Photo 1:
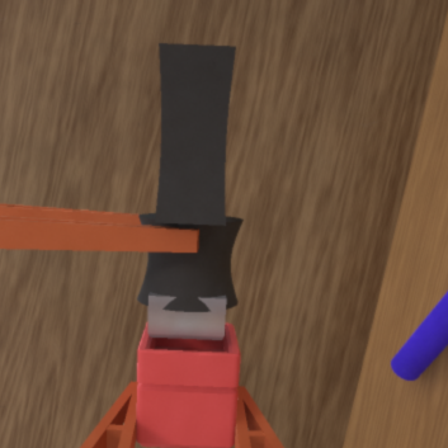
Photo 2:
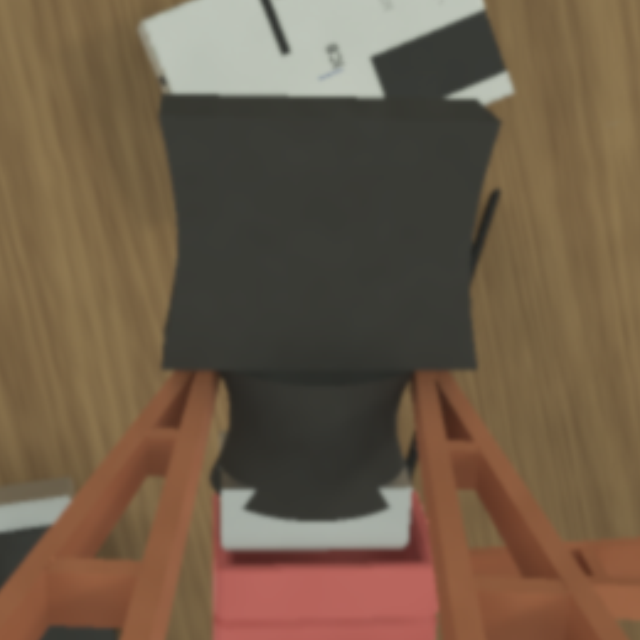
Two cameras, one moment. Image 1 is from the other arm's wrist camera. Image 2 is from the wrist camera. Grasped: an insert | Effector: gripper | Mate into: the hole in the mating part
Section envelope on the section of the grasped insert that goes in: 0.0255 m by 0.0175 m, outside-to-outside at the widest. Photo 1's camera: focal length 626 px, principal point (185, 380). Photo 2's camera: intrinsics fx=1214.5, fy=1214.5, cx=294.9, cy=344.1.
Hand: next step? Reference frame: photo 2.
Move the insert 1.9 mm to the right and 1.1 mm away from the viewer. Then slide it straight in.
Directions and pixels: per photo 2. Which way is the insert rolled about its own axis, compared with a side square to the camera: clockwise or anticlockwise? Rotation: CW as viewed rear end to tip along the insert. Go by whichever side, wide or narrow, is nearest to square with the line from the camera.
Anticlockwise
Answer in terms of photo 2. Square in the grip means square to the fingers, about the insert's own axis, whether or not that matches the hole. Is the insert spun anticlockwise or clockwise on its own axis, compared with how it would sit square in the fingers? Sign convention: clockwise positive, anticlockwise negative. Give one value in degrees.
-6
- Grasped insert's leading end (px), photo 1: (186, 326)
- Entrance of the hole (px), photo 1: (189, 335)
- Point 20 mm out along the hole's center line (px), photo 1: (193, 253)
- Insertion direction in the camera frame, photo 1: [-0.04, 0.95, 0.32]
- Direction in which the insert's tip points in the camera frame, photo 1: [-0.04, 0.95, 0.32]
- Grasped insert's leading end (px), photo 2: (309, 518)
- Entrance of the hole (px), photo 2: (322, 526)
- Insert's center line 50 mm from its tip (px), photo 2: (323, 176)
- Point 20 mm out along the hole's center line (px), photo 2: (328, 399)
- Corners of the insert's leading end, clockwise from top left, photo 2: (223, 491), (384, 489), (402, 548), (225, 550)
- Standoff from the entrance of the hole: 1.8 mm
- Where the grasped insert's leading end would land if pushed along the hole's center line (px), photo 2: (308, 529)
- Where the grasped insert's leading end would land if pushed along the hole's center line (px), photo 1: (186, 333)
